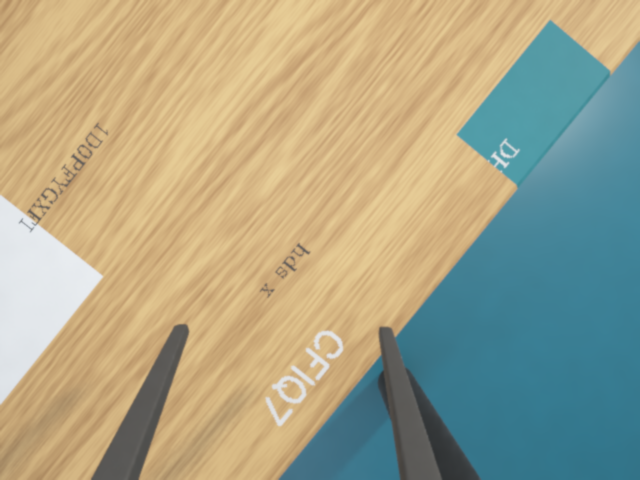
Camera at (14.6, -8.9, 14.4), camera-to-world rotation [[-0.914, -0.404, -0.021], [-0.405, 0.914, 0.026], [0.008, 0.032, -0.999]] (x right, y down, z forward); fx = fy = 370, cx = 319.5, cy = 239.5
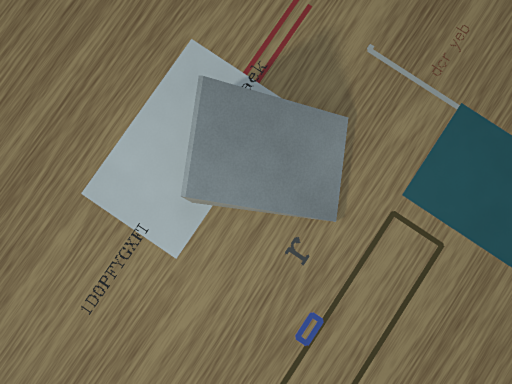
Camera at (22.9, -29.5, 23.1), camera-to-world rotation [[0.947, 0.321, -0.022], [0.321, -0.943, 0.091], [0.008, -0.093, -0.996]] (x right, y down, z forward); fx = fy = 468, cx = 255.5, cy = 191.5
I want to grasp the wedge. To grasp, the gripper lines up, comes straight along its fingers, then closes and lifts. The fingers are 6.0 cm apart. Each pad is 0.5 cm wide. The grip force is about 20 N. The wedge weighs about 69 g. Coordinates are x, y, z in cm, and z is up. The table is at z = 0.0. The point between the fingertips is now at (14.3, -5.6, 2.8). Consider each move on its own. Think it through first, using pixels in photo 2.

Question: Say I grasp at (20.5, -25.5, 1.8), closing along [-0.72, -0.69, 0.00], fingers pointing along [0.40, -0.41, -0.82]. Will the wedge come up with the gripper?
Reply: Open fingertips: (171, 163) and (289, 109)
Their height above the table: 1.8 cm
Way in: a finger hits the wedge at (287, 105).
Answer: No

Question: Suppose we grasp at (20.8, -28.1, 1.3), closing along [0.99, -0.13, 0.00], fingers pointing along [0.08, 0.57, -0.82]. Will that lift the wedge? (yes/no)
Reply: Open fingertips: (162, 163) and (277, 220)
Their height above the table: 1.3 cm
Way in: clear.
The fingers overlap it by 2.1 cm from their tips.
They meet a corner or a slope.
That's too steep for friction to hold.
Answer: no
